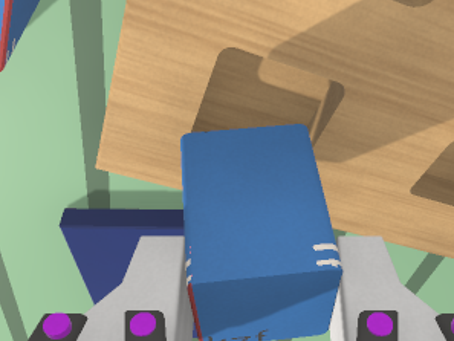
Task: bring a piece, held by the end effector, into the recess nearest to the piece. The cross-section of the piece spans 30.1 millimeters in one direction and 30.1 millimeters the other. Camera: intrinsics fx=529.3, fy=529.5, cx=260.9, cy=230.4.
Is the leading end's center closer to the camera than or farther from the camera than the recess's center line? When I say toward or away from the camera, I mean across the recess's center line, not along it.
Farther
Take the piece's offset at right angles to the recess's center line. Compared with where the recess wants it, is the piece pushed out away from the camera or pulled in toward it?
Pushed out
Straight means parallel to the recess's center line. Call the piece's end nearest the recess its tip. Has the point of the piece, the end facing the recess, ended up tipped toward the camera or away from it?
Toward the camera
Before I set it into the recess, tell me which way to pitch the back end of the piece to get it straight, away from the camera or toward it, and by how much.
Toward the camera by 3°
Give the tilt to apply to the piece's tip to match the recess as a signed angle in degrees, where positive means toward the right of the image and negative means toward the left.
+7°
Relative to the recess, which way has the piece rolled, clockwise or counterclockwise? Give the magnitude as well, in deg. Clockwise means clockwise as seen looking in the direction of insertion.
21° counterclockwise
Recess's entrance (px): (263,117)
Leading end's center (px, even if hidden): (245,171)
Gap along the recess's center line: 9.8 mm
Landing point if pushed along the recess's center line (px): (246,145)
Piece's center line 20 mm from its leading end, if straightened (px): (243,232)
